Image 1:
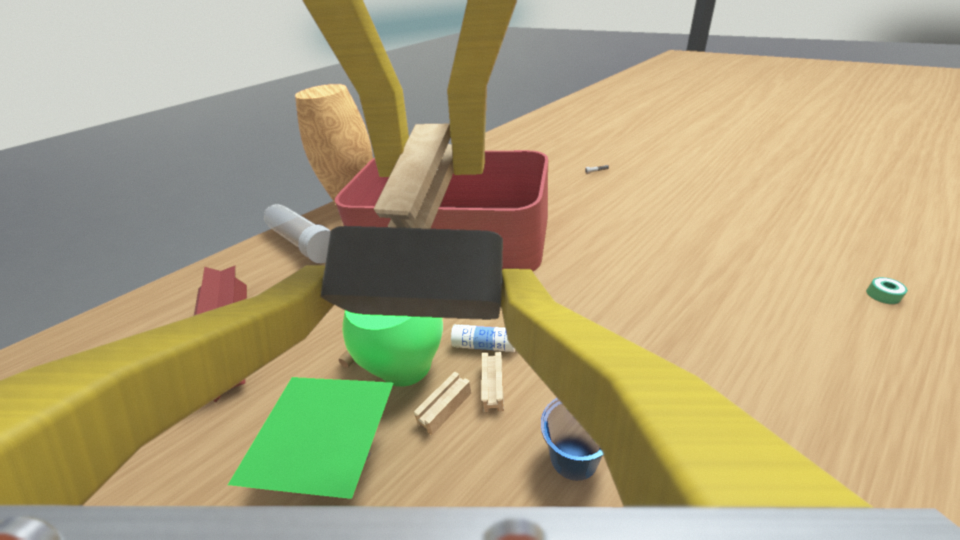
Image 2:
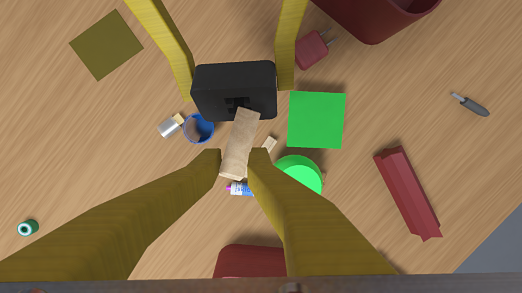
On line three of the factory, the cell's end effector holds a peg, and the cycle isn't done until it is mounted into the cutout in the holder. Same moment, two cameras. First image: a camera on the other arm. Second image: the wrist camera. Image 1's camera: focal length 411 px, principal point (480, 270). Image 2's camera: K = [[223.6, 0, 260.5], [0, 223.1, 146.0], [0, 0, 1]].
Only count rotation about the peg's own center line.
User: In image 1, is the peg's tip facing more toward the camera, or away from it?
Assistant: Toward
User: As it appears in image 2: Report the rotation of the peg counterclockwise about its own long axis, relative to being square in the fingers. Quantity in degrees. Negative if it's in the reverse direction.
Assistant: -12
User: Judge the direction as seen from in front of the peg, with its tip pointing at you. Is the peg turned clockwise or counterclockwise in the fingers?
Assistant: Counterclockwise
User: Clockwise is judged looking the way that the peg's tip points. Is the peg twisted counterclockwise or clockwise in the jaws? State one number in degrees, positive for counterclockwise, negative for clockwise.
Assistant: -12
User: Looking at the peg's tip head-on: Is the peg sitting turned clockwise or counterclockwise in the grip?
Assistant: Counterclockwise
